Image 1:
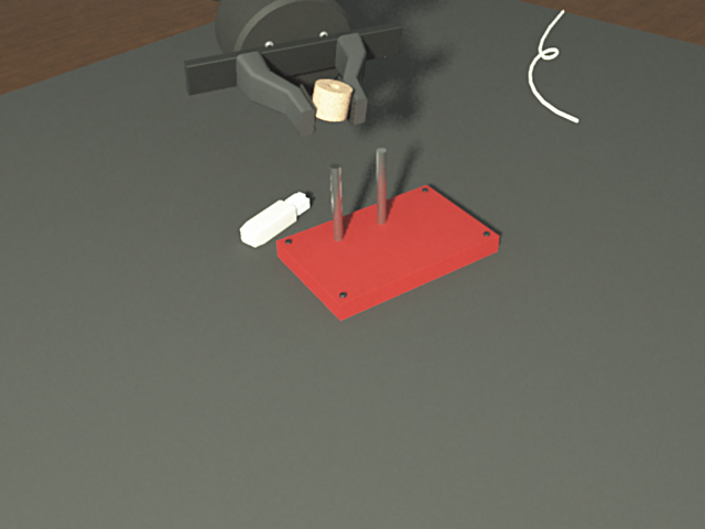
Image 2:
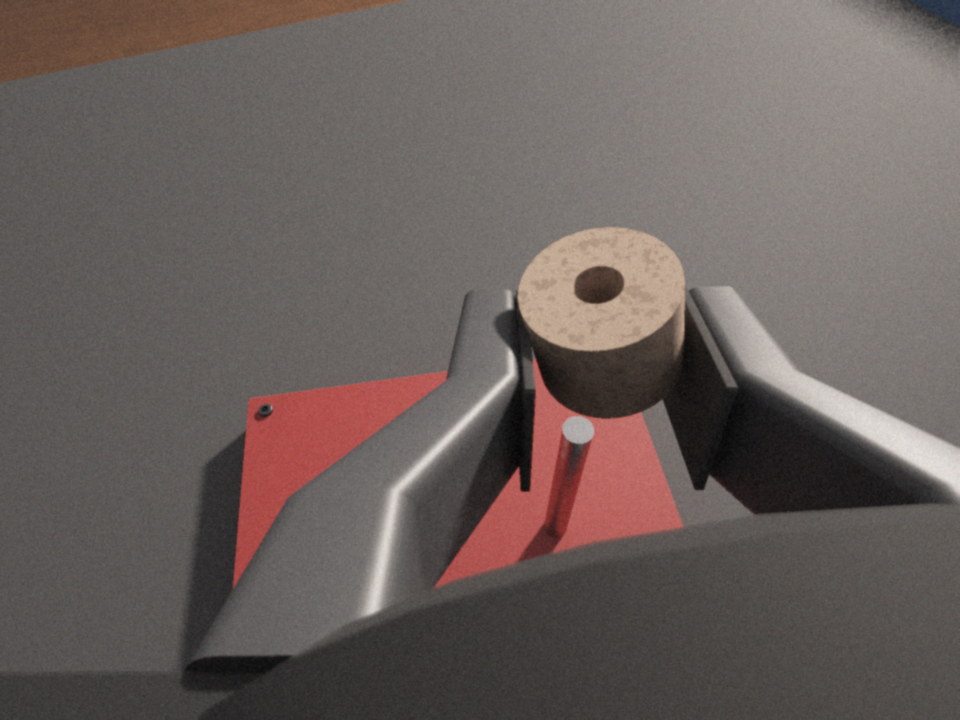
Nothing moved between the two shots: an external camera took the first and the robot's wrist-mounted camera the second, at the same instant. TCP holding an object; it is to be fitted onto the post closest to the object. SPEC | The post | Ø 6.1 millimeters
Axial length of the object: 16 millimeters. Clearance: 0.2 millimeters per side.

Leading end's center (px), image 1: (328, 114)
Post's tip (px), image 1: (335, 166)
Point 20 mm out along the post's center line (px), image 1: (333, 134)
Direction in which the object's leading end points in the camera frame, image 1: [-0.20, 0.84, 0.51]
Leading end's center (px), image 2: (609, 358)
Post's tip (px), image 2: (578, 429)
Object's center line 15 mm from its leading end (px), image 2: (599, 290)
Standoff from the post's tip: 30.5 mm
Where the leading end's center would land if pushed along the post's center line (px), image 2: (583, 454)
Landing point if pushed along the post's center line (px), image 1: (331, 162)
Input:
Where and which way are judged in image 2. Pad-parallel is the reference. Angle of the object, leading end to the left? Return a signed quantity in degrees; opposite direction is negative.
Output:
-14
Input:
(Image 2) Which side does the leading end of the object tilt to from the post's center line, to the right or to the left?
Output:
Right
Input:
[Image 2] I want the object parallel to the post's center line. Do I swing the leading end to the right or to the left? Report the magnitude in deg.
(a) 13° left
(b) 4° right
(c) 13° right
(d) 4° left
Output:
a
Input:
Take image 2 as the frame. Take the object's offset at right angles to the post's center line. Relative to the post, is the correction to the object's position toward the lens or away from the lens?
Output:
Away from the lens
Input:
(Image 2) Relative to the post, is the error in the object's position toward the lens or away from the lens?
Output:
Toward the lens
